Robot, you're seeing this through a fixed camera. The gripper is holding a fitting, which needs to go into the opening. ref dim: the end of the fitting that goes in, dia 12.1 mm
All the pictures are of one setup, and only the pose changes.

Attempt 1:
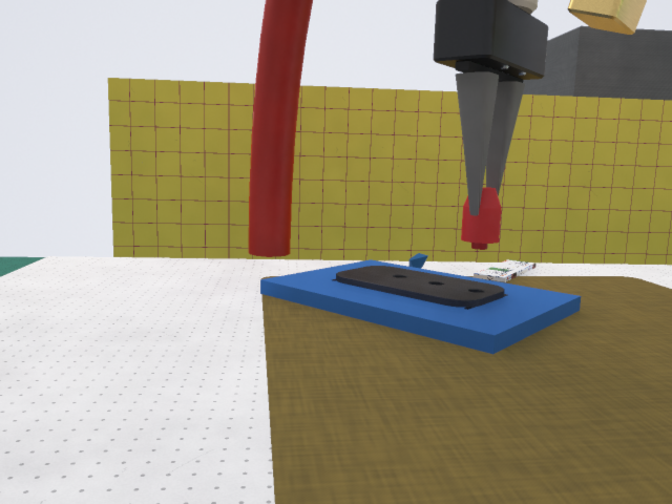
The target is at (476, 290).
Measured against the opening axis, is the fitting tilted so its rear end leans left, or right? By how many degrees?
0°
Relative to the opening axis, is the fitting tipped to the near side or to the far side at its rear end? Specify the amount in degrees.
0°
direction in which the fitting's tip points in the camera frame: [-0.03, 0.99, 0.16]
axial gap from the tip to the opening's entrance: 32.7 mm

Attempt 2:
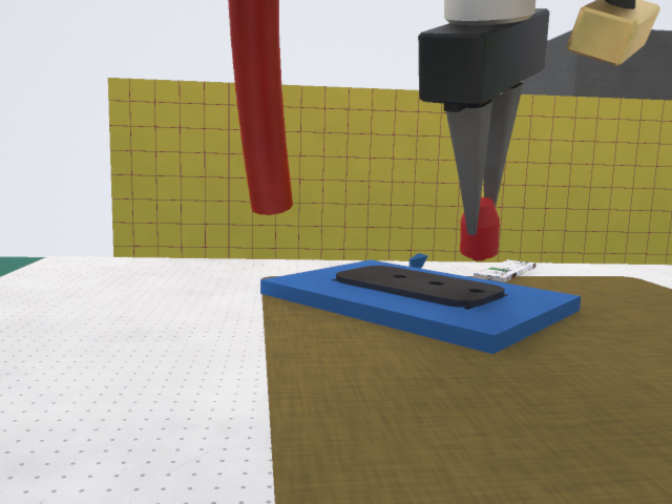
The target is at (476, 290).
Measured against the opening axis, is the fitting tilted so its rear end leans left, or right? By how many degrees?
left, 2°
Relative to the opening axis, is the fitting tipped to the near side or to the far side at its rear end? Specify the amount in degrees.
near side, 19°
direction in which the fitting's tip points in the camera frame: [0.08, 0.88, 0.46]
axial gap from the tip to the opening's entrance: 25.8 mm

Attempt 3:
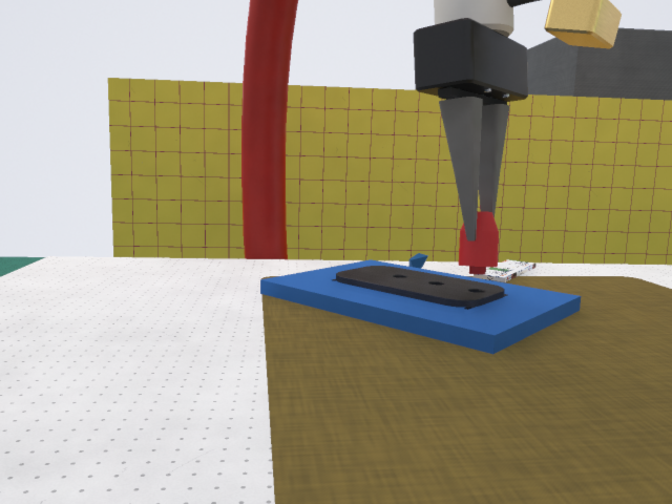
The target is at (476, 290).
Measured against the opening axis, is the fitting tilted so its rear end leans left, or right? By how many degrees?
left, 1°
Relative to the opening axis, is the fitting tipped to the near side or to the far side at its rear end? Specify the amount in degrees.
far side, 9°
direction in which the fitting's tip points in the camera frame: [-0.05, 1.00, 0.01]
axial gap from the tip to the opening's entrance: 15.6 mm

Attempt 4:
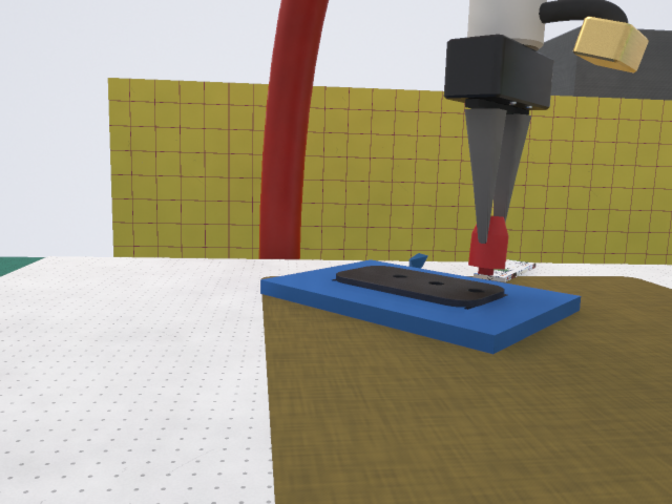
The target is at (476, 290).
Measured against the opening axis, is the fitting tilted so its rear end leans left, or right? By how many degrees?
right, 2°
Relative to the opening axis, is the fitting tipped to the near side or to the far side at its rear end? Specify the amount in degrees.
far side, 6°
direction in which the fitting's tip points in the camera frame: [-0.09, 0.99, 0.07]
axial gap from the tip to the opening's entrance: 10.6 mm

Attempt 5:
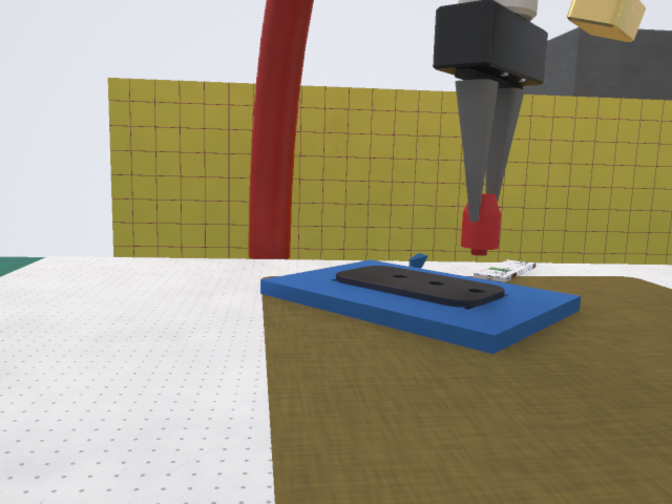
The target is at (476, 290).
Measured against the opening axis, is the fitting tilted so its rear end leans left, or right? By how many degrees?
0°
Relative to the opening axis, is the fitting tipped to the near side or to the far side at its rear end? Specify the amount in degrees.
0°
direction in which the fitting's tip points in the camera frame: [-0.03, 0.99, 0.16]
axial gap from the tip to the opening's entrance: 28.0 mm

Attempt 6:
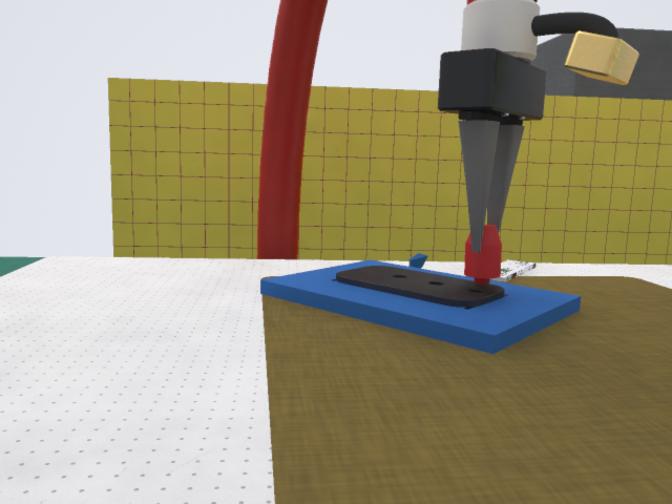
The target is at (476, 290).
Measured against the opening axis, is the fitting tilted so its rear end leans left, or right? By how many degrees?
left, 2°
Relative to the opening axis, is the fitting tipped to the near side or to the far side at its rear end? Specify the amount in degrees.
far side, 1°
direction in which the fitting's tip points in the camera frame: [-0.01, 0.99, 0.13]
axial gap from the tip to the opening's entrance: 2.5 mm

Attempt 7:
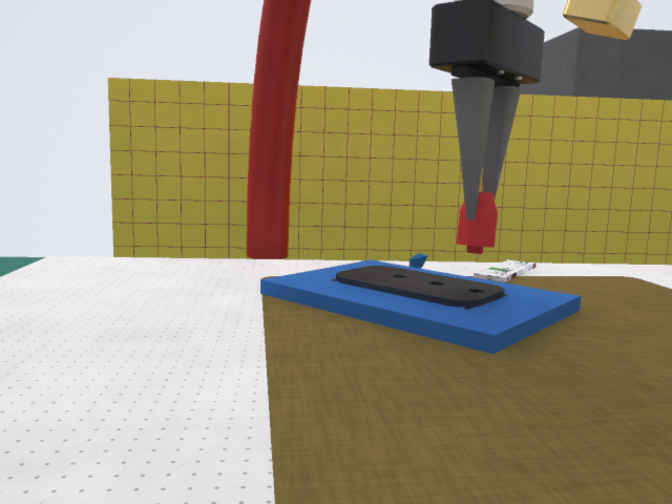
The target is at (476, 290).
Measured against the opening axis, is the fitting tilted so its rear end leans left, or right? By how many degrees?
right, 2°
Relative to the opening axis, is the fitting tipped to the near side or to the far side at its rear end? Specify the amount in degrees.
far side, 5°
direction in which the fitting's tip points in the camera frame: [-0.08, 0.99, 0.09]
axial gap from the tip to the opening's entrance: 29.4 mm

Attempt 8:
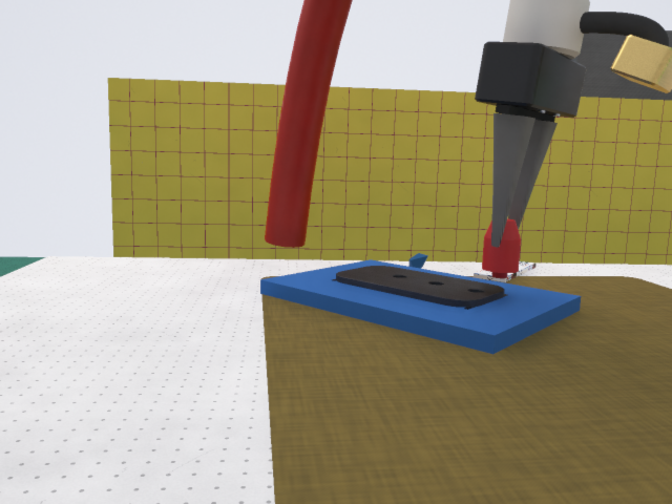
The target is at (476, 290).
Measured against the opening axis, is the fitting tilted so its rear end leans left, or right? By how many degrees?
0°
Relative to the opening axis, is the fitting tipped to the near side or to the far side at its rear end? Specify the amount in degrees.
0°
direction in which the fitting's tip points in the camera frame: [-0.03, 0.99, 0.16]
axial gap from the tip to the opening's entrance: 7.5 mm
